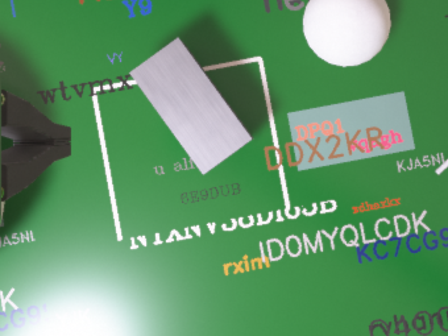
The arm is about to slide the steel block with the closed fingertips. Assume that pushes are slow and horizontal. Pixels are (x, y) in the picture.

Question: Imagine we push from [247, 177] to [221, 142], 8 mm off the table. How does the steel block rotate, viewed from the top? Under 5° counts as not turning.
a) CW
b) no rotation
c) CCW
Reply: b

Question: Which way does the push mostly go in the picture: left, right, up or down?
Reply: up
